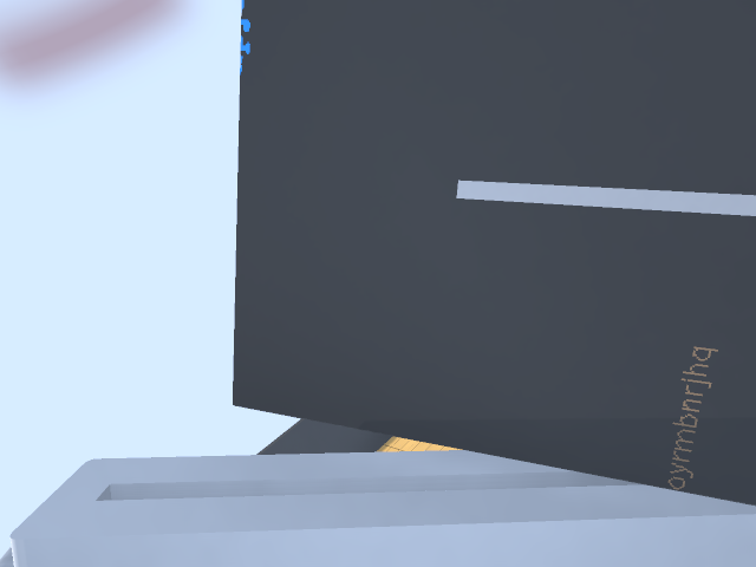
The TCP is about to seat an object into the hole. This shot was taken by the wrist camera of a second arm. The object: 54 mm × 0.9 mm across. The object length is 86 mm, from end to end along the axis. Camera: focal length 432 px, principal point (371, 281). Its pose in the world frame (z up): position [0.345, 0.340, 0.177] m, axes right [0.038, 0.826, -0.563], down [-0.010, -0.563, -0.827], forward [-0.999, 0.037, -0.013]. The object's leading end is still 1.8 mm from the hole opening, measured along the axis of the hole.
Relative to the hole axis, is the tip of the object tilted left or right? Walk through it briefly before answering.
Tip at (503, 456)
30 mm back along its center line: (548, 106)
If it were straight, that would be at (524, 105)
The difference has a component of 24.2 px right
At about 13.43 px/mm, that's 24.2 / 13.43 = 1.8 mm
Its tail end leans asin(1.8 / 30) = 3° that way, so its tip points left
Answer: left

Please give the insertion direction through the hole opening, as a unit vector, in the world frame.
[-0.16, -0.56, -0.81]

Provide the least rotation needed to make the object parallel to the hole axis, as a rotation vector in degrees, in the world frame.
[4, 0, 0]

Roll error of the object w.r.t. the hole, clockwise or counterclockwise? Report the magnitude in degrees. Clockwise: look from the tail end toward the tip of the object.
18° clockwise

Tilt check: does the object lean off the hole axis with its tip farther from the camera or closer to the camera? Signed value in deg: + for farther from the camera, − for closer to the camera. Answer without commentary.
-1

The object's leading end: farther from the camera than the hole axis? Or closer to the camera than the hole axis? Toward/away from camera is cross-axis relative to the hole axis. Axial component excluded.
farther
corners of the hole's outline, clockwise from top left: (112, 483), (717, 467), (738, 481), (97, 500)
